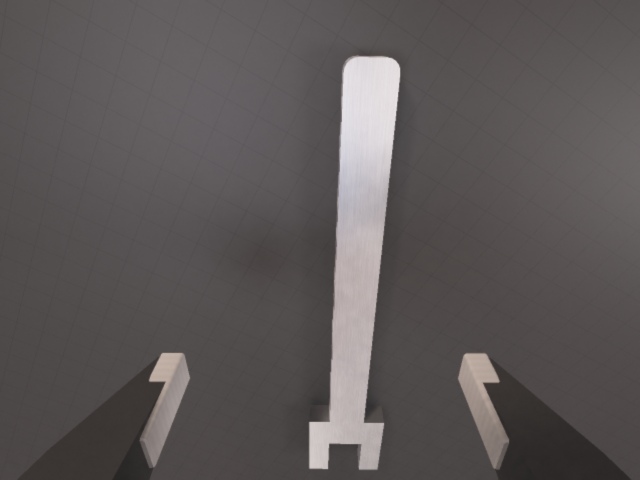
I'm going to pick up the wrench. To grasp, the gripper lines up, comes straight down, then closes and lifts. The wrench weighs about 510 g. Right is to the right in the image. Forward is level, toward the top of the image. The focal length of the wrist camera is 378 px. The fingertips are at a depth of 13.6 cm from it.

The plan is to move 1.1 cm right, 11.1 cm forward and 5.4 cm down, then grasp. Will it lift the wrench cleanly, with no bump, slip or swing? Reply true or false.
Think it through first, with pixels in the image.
Open fingertips: (216, 14) and (499, 12)
Their height above the table: 0.5 cm
Way in: clear.
Between the pads: nothing. They close 0.8 cm to the side of it.
Answer: false

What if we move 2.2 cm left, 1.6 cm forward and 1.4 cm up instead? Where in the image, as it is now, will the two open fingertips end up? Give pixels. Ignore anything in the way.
(94, 363) and (413, 364)

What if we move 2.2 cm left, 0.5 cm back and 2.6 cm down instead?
(158, 327) and (387, 328)

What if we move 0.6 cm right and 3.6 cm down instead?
(226, 304) and (447, 304)

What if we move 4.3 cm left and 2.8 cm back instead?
(91, 416) and (338, 417)
